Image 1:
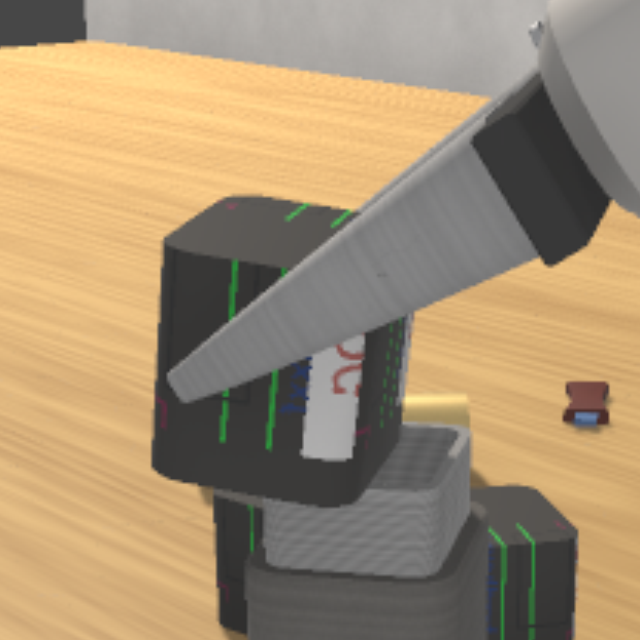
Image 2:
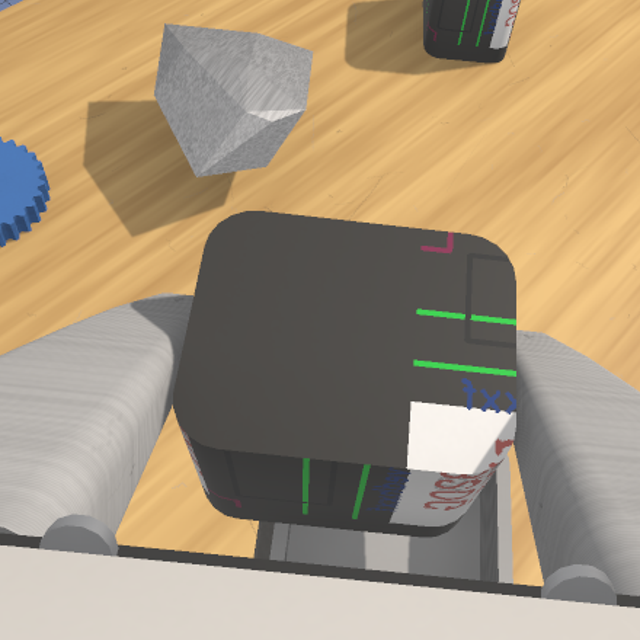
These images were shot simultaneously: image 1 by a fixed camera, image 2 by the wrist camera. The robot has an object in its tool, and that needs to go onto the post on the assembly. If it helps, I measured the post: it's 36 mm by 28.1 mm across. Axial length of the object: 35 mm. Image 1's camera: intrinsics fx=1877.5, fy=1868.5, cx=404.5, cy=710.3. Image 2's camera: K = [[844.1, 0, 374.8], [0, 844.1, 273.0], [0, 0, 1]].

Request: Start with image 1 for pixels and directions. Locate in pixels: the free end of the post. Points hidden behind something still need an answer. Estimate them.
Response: [370, 452]
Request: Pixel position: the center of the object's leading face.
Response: [280, 451]
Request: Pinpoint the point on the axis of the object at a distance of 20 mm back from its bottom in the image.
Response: [290, 328]
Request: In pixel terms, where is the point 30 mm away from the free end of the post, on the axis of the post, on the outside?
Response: [369, 266]
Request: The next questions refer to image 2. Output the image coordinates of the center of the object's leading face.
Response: [341, 424]
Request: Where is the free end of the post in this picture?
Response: [395, 512]
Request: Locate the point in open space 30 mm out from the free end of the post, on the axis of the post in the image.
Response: [425, 426]
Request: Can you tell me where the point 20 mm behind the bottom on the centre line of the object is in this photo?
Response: [347, 377]
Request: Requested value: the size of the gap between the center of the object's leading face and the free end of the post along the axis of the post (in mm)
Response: 2
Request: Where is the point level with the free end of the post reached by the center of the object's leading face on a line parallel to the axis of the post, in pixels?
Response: [340, 430]
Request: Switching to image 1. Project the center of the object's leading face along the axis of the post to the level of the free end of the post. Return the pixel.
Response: [280, 465]
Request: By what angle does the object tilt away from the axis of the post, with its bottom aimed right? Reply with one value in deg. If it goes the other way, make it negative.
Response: -6
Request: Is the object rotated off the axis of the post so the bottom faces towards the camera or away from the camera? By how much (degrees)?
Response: 3° away
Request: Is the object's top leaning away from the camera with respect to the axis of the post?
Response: No
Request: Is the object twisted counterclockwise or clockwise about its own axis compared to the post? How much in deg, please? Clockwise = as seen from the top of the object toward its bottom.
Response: 0°
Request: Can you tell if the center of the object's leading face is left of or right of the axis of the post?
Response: Left
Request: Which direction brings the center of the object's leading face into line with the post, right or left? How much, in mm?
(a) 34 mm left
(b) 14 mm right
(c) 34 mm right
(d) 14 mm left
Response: b
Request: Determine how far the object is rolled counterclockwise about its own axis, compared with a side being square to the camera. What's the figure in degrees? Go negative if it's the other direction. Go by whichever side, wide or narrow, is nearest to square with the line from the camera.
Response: -14
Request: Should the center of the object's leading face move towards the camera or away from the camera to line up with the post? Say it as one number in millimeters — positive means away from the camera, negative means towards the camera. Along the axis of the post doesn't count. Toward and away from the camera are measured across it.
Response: 6
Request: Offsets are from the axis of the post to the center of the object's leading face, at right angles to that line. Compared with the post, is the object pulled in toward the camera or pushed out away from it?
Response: Pulled in
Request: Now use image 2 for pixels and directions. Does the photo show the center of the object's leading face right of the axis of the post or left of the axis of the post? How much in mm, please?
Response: 11 mm left
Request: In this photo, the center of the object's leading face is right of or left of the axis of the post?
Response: Left
